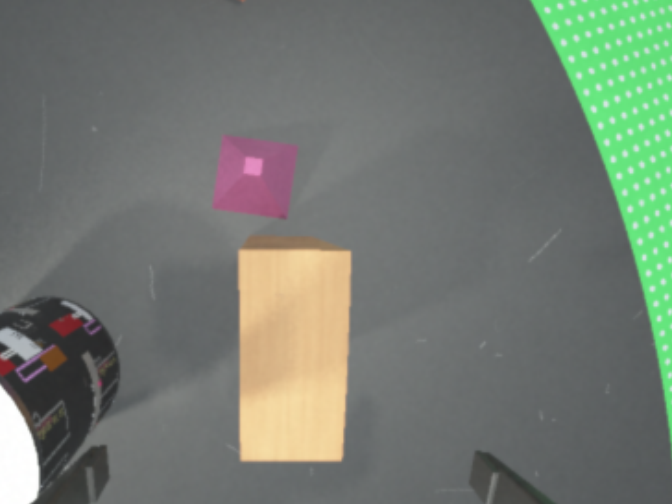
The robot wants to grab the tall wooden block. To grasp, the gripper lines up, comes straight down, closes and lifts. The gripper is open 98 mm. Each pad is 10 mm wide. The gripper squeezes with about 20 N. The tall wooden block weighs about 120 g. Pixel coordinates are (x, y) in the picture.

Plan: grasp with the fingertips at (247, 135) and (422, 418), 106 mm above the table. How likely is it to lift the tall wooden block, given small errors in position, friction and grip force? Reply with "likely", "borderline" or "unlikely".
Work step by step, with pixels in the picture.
Way in: clear.
The fingers overlap it by 9 mm from their tips.
They meet a corner or a slope.
That's too steep for friction to hold.
Answer: unlikely
